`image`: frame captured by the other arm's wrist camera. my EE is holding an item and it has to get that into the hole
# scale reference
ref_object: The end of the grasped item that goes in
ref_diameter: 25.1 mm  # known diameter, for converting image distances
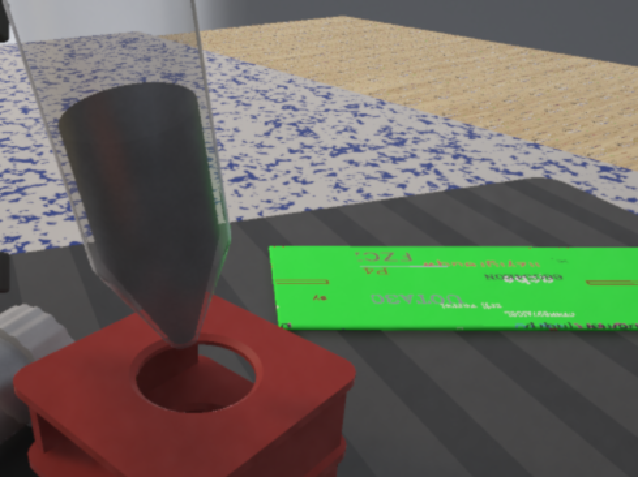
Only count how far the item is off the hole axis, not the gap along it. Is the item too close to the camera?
Yes.

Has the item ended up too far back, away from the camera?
No

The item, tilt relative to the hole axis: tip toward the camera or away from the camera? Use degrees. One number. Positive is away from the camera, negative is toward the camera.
9

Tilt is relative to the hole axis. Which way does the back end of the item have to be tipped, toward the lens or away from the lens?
Away from the lens

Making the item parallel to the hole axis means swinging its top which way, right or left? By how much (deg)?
Right, 8 degrees

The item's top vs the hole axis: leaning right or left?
Left

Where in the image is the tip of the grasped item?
[182, 337]

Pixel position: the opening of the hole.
[196, 369]

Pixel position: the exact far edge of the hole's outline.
[194, 336]

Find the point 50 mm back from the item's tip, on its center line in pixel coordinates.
[123, 93]

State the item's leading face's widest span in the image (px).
32 px

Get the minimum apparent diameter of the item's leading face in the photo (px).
21 px

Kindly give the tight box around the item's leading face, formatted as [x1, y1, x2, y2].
[167, 326, 198, 348]

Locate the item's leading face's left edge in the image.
[167, 339]

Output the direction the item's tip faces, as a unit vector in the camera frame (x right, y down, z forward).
[0.13, 0.75, 0.65]

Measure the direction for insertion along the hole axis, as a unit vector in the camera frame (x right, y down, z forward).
[-0.01, 0.85, 0.52]

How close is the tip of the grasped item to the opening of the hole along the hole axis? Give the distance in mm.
12.3 mm

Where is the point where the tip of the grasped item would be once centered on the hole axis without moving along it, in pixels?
[194, 321]

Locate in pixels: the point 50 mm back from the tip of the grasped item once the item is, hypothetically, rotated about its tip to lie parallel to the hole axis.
[172, 74]
